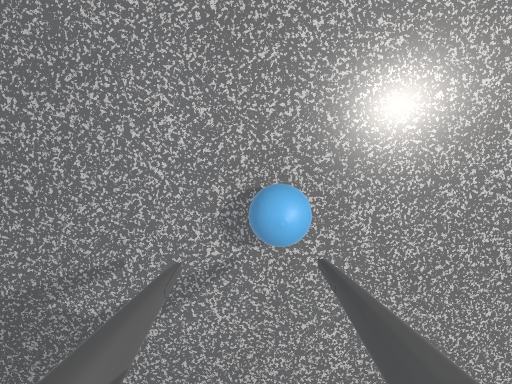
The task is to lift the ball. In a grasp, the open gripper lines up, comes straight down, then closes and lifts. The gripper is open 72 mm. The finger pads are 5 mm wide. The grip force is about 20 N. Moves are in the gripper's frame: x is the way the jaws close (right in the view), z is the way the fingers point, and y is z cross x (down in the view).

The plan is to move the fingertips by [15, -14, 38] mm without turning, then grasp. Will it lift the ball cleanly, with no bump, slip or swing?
Yes.

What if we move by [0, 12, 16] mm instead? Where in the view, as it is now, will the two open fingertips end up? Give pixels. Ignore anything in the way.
[189, 274] and [310, 270]

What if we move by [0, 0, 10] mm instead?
[186, 258] and [313, 255]

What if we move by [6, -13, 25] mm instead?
[201, 228] and [317, 226]

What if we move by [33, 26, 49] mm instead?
[246, 270] and [344, 267]

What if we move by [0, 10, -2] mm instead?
[181, 285] and [318, 281]

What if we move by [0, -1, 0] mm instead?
[181, 264] and [317, 260]
